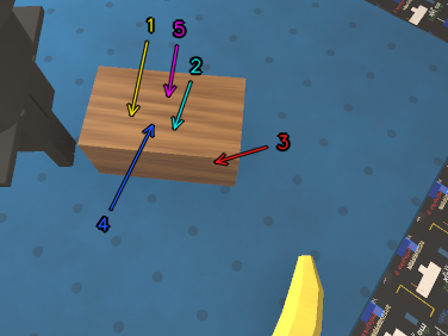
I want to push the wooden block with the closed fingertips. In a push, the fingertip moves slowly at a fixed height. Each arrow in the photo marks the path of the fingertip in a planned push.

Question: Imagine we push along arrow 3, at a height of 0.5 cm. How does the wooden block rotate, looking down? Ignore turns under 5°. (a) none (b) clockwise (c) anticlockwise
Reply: b
